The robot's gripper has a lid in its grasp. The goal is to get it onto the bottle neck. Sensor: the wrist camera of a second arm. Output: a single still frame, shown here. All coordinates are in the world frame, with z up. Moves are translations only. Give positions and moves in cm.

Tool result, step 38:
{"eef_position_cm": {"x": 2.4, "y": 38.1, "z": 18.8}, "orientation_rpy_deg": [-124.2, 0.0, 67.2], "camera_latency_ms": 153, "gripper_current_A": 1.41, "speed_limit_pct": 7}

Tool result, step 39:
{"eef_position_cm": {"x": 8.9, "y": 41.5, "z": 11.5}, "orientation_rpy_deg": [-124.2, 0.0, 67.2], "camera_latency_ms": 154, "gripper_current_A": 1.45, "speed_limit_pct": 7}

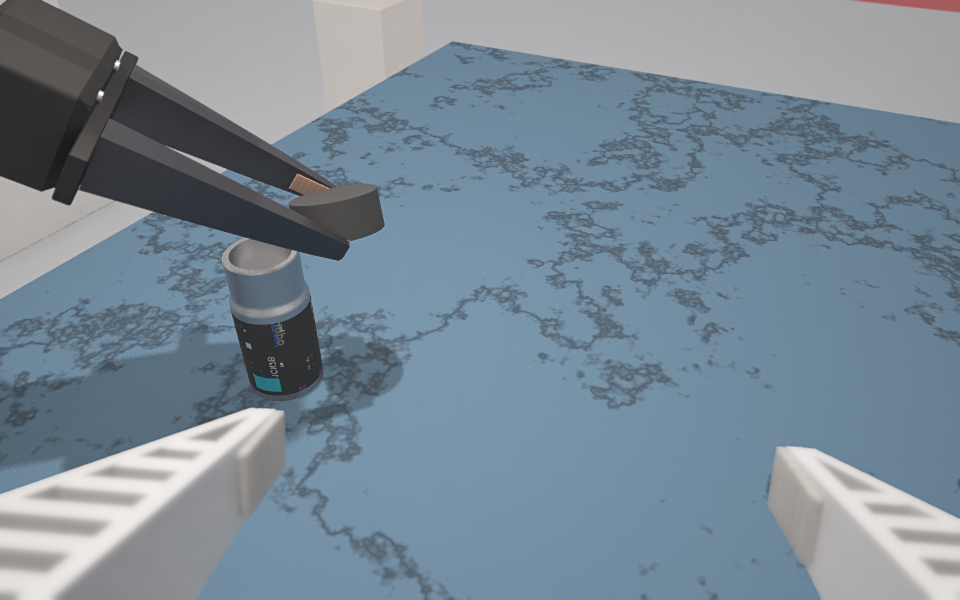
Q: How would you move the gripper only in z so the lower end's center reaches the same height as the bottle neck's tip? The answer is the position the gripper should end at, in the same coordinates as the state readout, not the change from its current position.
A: {"x": 8.9, "y": 41.5, "z": 10.6}

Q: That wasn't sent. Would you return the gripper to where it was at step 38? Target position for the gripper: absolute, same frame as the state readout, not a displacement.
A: {"x": 2.4, "y": 38.1, "z": 18.8}
